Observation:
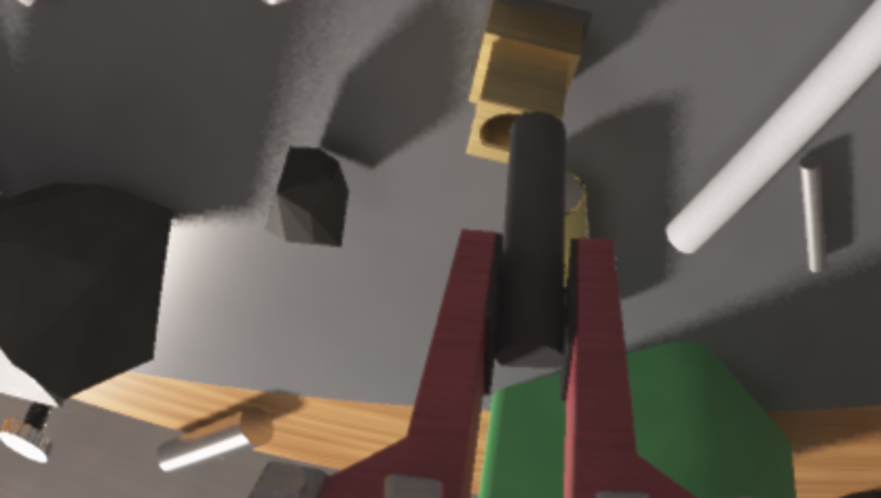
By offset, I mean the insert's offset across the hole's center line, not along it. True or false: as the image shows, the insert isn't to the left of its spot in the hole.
True
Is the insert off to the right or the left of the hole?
It's off to the right.
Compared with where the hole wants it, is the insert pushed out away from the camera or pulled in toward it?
Pulled in
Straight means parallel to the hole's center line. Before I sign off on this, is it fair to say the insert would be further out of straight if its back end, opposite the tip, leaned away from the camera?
Yes
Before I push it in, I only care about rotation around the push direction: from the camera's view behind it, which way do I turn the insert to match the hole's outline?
Clockwise
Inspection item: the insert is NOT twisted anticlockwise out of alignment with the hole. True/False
False
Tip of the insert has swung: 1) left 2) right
1
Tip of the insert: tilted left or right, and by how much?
Left by 4°
